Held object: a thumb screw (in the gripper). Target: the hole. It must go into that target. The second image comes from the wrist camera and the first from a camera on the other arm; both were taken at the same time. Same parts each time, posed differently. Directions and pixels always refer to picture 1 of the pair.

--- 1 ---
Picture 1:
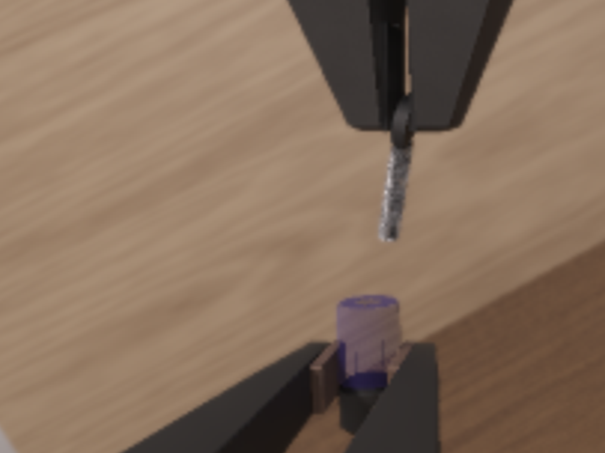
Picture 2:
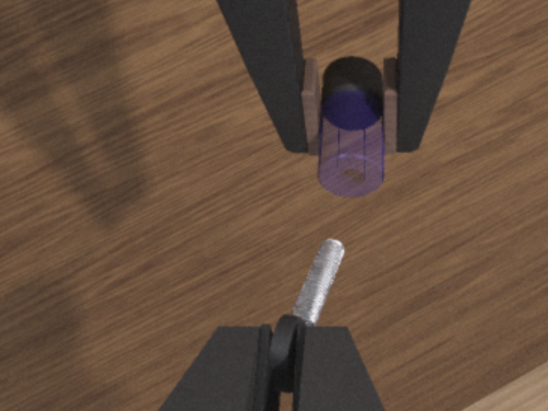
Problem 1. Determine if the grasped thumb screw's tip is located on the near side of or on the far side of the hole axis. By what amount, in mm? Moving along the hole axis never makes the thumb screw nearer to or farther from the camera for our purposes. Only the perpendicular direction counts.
far side, 2.8 mm
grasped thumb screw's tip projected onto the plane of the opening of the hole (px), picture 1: [389, 297]

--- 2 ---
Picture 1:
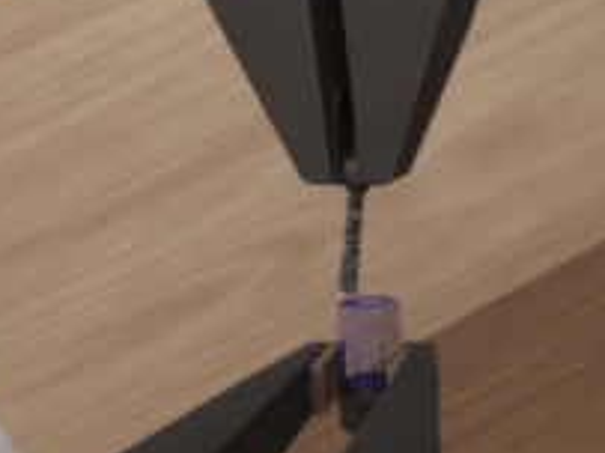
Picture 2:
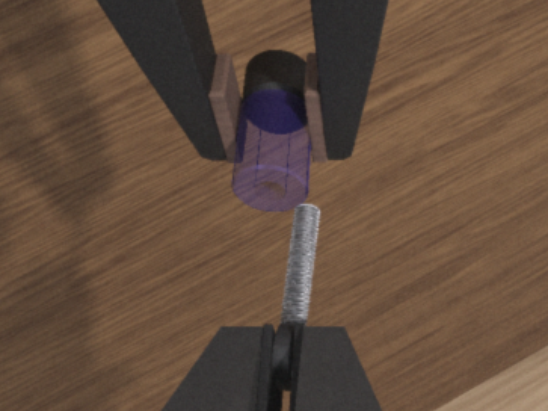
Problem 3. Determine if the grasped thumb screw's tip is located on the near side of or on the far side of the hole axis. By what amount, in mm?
far side, 5.3 mm
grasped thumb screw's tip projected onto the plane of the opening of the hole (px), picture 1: [347, 296]

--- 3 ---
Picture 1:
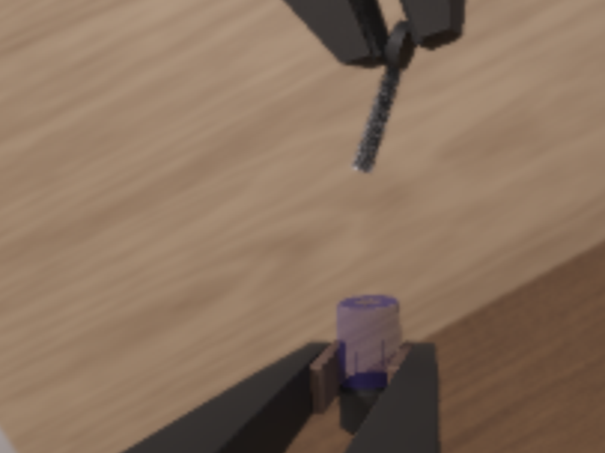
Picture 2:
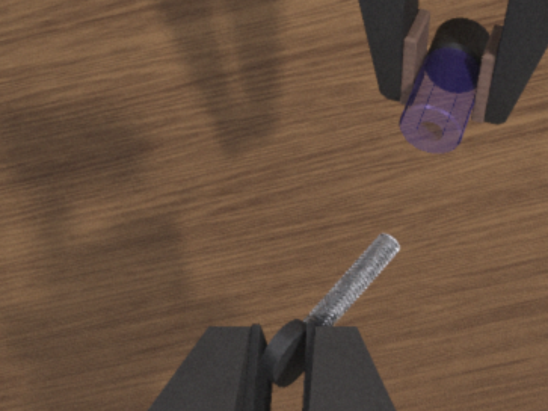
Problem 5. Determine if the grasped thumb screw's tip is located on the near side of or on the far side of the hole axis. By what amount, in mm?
near side, 0.9 mm
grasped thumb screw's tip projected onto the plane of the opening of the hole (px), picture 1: [363, 303]

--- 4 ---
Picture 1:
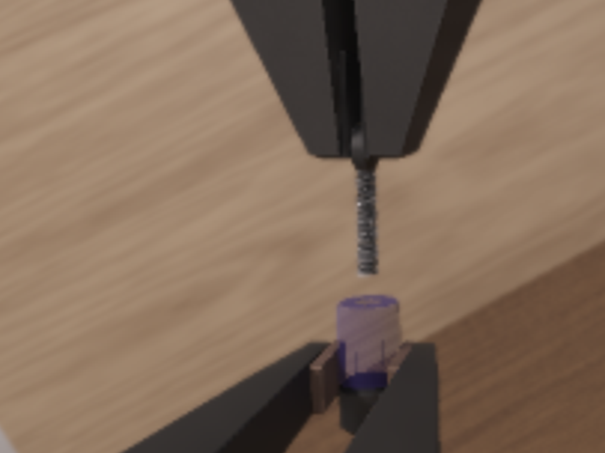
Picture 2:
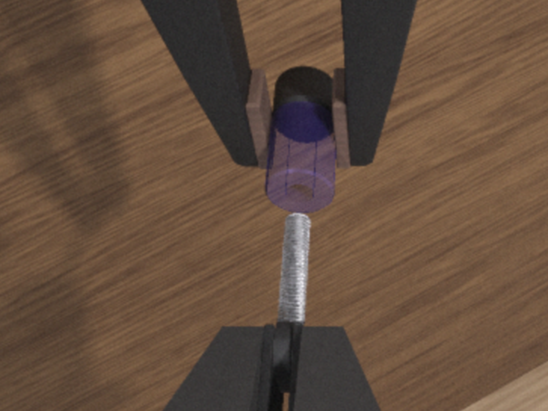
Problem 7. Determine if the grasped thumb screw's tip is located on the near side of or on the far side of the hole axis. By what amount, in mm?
0.0 mm
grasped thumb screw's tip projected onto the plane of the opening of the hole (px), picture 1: [368, 301]

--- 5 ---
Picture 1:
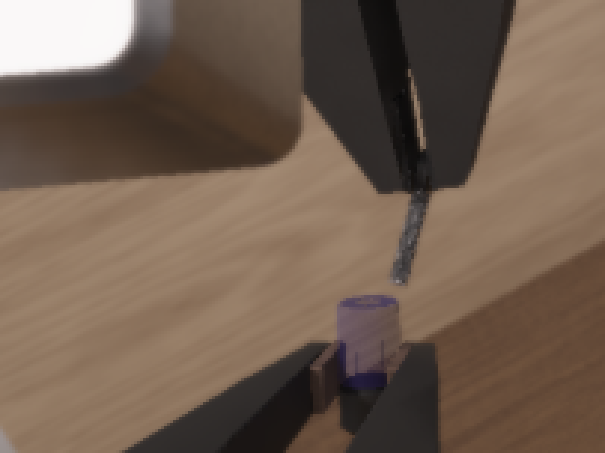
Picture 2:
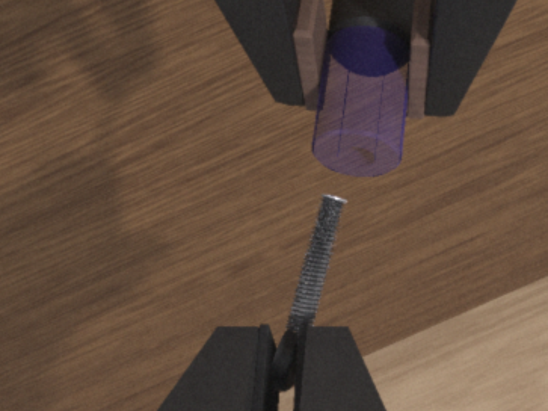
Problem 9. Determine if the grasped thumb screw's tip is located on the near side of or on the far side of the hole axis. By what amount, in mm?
far side, 8.0 mm
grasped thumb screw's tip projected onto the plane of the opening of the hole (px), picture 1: [397, 290]
